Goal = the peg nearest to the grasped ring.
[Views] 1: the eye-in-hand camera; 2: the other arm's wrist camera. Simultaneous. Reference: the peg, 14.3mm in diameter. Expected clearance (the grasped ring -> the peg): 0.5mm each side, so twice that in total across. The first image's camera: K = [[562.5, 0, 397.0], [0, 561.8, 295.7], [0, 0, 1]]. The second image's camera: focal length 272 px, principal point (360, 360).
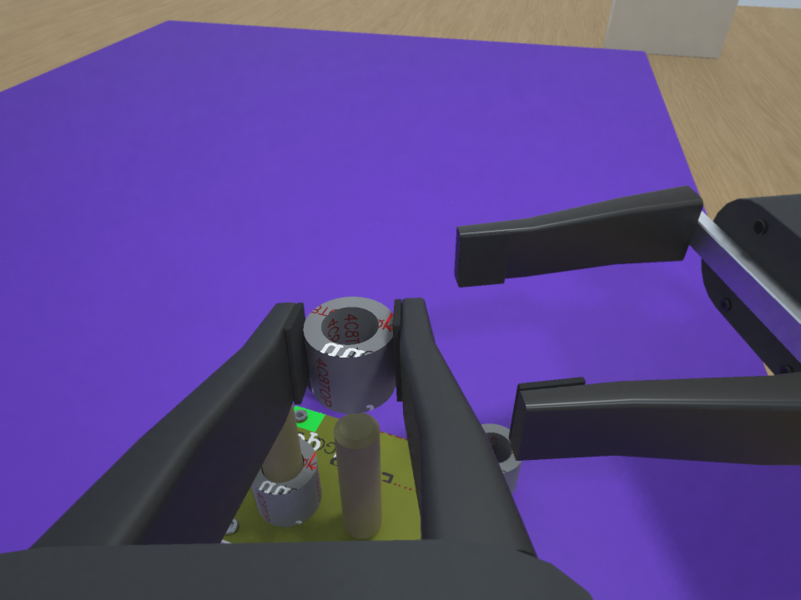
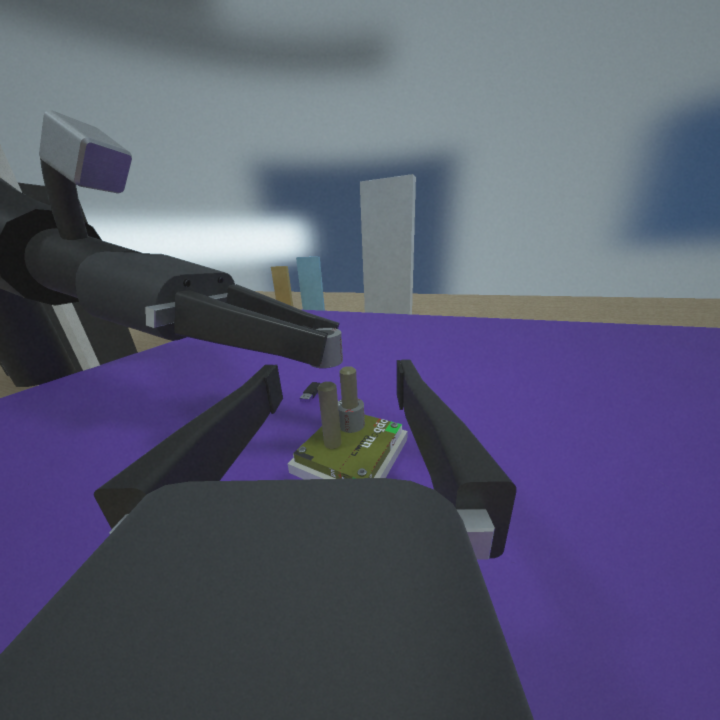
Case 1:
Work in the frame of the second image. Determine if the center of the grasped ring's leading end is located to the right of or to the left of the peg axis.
right
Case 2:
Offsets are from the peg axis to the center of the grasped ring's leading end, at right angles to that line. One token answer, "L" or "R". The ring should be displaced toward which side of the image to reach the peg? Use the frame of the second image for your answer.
L
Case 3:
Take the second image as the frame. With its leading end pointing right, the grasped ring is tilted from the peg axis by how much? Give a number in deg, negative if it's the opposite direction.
-1
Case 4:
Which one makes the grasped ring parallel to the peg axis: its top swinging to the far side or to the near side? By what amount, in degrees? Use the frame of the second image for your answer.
0 deg
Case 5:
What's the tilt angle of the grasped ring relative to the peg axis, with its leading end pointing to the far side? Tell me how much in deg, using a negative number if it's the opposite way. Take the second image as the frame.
0
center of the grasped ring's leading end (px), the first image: (354, 381)
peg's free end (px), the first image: (356, 426)
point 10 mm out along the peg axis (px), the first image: (355, 404)
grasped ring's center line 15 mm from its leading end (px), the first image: (351, 343)
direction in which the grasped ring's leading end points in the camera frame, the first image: [0.00, 0.79, 0.62]
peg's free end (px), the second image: (326, 384)
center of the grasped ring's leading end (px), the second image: (326, 361)
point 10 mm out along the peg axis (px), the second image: (325, 372)
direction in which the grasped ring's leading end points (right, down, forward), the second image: [0.04, 0.92, 0.38]
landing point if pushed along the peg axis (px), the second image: (328, 384)
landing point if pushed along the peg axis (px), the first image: (356, 422)
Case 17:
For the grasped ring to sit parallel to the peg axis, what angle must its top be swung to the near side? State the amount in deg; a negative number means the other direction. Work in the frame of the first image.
1
